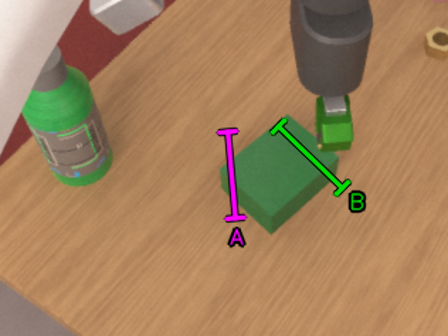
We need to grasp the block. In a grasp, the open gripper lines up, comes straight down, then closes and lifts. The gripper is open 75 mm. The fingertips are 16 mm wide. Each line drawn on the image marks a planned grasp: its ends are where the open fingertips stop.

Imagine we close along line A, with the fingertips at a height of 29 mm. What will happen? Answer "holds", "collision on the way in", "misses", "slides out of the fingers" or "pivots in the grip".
slides out of the fingers
